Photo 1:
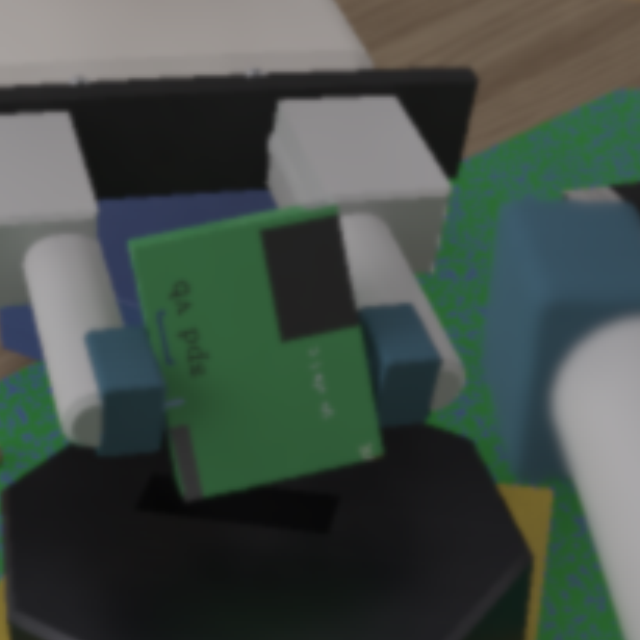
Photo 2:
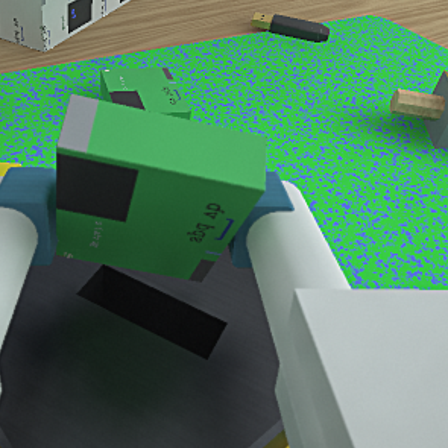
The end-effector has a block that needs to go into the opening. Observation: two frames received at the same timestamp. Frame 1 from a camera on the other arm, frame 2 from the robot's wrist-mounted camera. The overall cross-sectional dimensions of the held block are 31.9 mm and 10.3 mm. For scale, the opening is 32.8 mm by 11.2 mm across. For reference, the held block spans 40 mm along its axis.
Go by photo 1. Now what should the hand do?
Swing the block's back end 10° to the right and 19° nearer to the camera, pivoting on its leading end. Turn it 24° clockwise, as seen from its back end. Shift the block 7 mm to the left and 7 mm further from the camera. Then slide it straight in.
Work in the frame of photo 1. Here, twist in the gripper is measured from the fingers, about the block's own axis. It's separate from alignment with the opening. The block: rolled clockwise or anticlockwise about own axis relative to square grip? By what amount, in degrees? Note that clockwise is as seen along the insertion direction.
7° clockwise
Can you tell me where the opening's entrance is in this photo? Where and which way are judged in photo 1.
(237, 502)
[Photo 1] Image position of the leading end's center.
(279, 471)
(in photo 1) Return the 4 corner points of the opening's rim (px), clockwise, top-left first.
(152, 472), (341, 495), (328, 534), (133, 510)
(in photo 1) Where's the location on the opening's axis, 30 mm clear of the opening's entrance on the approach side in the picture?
(233, 345)
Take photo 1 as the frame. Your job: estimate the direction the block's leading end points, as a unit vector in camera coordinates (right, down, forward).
[0.19, 0.96, 0.19]
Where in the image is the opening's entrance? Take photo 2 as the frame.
(151, 308)
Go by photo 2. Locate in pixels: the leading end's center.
(133, 247)
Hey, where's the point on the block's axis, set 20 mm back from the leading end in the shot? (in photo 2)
(147, 204)
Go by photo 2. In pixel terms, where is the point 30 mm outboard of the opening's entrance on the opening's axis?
(164, 207)
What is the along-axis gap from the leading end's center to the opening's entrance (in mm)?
11
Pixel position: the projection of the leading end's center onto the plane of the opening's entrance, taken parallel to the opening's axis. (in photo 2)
(130, 279)
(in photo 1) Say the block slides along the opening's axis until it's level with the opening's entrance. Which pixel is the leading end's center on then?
(280, 525)
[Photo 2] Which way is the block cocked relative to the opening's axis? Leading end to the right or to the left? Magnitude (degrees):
6° left
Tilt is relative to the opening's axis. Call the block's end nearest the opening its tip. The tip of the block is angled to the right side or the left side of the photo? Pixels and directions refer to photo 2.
It is angled to the left side.
